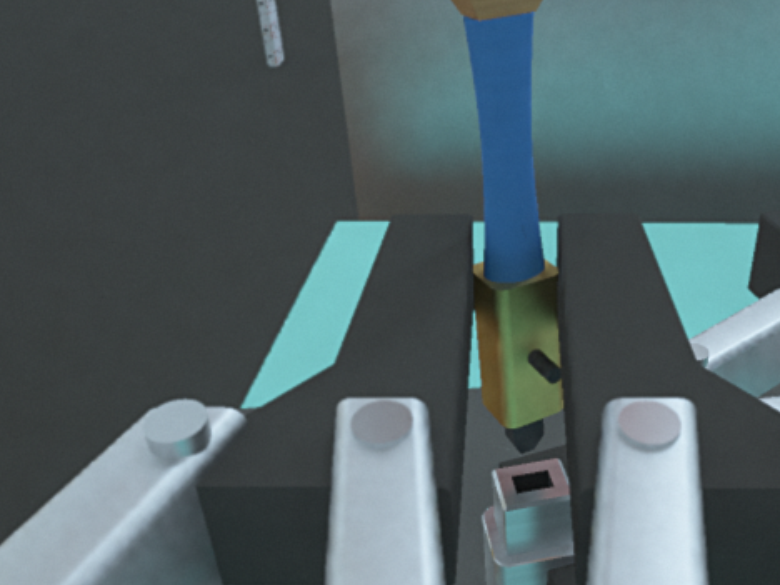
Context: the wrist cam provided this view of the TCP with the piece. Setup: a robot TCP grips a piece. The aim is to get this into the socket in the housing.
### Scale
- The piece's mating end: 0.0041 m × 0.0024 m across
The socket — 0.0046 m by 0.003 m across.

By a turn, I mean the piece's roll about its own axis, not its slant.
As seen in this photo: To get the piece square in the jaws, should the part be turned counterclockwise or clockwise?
Clockwise

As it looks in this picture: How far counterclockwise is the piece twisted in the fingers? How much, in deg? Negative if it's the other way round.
28
